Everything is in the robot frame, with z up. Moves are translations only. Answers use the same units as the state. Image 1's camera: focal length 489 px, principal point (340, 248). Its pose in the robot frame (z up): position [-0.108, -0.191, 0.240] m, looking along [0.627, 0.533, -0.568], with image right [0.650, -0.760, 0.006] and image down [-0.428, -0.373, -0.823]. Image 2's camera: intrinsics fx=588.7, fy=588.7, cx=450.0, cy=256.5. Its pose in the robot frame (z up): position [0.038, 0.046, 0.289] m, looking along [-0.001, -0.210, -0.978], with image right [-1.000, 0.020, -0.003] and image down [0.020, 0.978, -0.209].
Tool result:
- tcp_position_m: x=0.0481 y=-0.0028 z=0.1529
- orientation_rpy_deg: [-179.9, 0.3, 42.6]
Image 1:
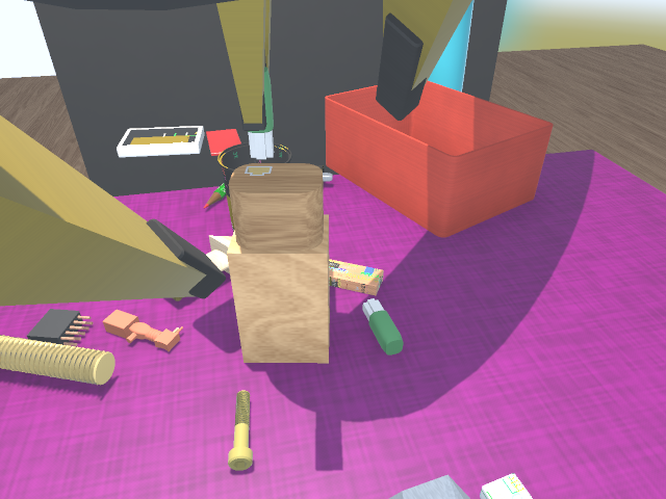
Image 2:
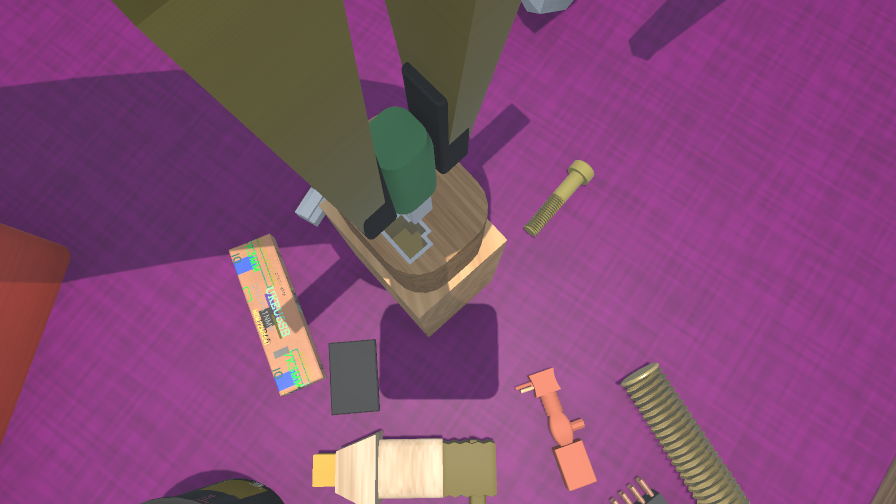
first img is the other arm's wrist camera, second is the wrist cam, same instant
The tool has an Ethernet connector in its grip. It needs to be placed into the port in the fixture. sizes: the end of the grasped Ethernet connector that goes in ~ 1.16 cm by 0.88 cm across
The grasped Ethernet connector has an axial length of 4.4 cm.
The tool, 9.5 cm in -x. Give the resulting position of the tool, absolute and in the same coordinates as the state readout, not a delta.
x=-0.0469 y=-0.0028 z=0.1529
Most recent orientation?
[-179.9, 0.3, 42.6]
